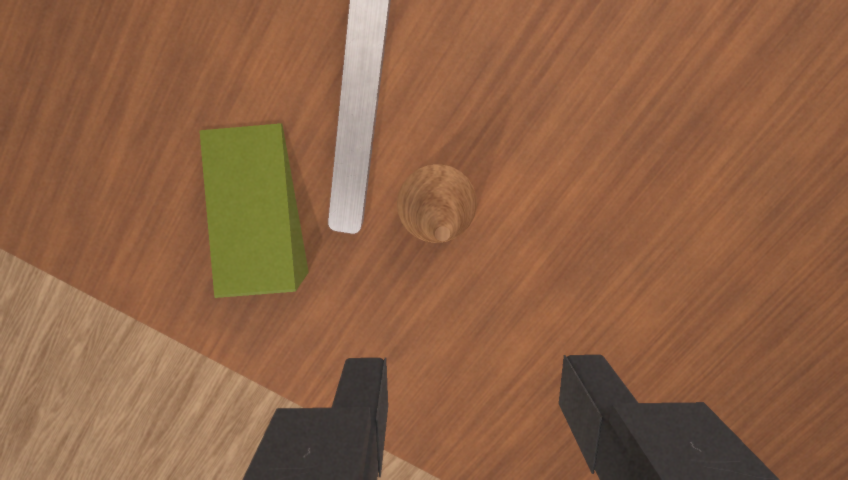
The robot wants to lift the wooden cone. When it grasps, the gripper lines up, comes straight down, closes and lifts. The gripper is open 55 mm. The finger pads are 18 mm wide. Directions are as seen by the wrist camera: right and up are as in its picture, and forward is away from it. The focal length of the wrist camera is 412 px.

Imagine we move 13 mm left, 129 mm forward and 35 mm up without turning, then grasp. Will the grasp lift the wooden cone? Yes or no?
No
